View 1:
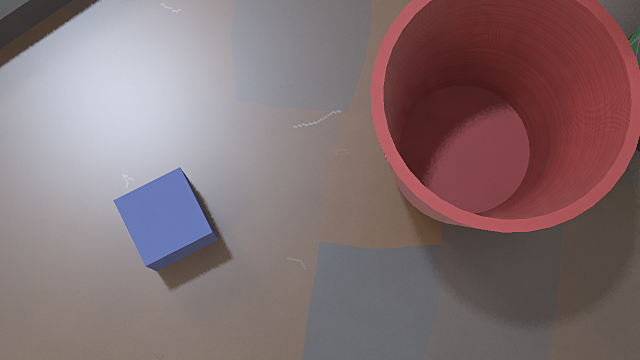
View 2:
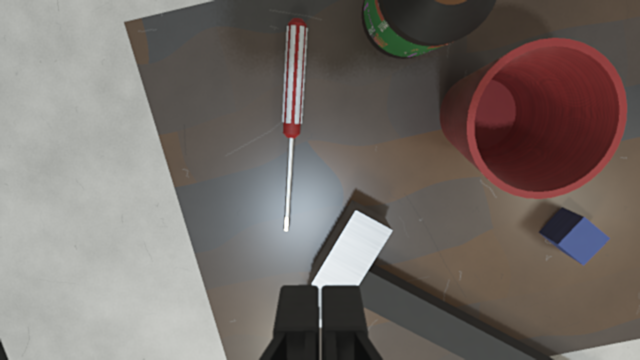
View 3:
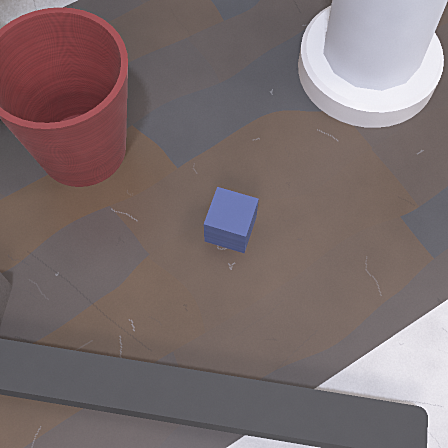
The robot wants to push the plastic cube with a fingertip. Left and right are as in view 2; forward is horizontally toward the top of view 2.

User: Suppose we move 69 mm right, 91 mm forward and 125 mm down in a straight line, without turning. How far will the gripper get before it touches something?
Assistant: About 138 mm
